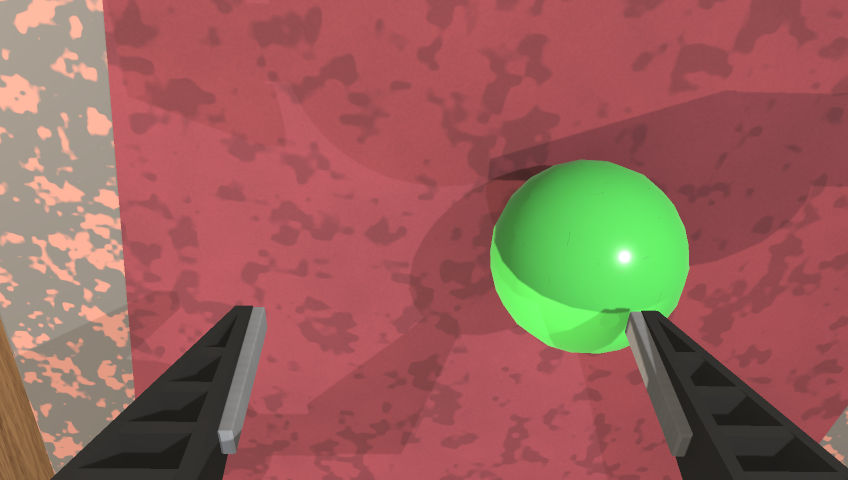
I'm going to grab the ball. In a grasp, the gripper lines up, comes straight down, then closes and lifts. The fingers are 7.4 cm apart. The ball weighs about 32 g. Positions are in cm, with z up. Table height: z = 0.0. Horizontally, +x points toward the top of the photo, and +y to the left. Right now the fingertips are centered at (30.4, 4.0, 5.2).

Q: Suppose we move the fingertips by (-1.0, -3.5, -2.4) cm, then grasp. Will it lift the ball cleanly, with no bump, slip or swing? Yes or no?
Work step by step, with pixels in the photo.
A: Open fingertips: (433, 279) and (736, 283)
Their height above the table: 2.7 cm
Way in: clear.
The fingers overlap it by 1.9 cm from their tips.
Width at the pads: 4.4 cm
Once gripped, the pads press on it about 10° from head-on.
Weight: about 32 g
Center of mass: (586, 256), 0.4 cm horizontally from the middle of where it's gripped
The pads can hold that.
Answer: Yes
